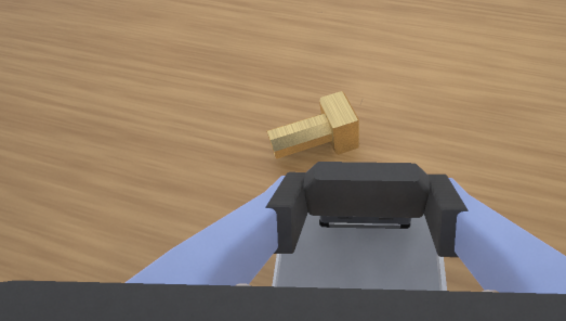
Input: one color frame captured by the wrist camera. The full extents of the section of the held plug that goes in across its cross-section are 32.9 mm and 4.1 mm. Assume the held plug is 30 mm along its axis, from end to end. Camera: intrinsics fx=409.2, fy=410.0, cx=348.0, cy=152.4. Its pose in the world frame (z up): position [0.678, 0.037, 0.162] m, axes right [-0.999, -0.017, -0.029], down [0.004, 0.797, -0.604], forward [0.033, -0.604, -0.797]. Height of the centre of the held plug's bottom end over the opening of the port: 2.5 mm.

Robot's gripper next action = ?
It's lined up and straight, so guide it straight in.
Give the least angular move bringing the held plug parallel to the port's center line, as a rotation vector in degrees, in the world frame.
[0, 0, 0]
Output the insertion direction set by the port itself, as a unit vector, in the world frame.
[0.00, 0.00, -1.00]
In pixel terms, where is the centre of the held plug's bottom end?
(365, 218)
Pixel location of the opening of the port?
(364, 222)
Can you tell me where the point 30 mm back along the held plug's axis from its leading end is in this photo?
(366, 171)
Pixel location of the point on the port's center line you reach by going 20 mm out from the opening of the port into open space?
(364, 193)
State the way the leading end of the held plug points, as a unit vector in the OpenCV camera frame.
[0.02, 0.60, 0.80]
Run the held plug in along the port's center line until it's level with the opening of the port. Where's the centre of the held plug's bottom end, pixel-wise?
(365, 222)
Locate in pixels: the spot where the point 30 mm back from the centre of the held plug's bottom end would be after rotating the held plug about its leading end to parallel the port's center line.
(365, 171)
